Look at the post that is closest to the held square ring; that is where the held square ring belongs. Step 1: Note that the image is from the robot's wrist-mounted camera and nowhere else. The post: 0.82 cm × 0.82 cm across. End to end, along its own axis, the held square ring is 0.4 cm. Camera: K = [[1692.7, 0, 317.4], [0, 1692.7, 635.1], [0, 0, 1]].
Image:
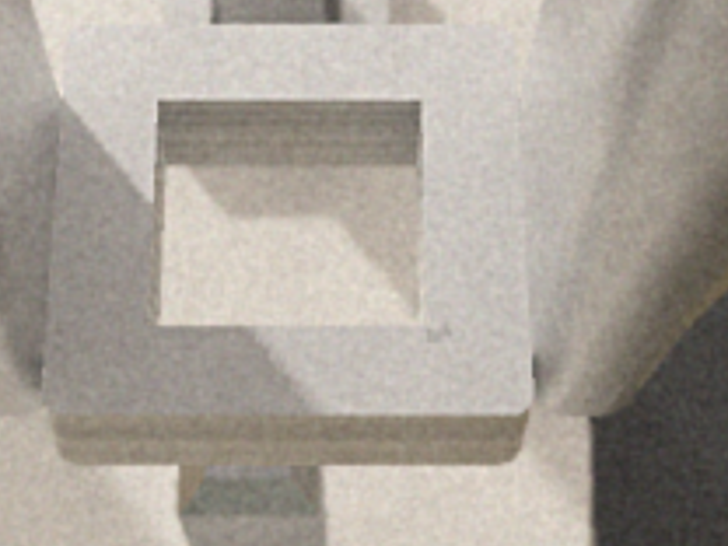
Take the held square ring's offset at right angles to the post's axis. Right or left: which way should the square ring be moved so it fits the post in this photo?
left
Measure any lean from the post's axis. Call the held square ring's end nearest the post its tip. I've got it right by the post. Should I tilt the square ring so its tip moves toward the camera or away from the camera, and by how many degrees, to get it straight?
Tip away from the camera, 11°
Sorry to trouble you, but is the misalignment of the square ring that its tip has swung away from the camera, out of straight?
No
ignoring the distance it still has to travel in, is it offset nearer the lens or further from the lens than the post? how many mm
nearer the lens, 1.0 mm
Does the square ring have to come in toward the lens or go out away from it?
out
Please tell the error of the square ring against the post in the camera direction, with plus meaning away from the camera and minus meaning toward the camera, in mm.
-1.0 mm
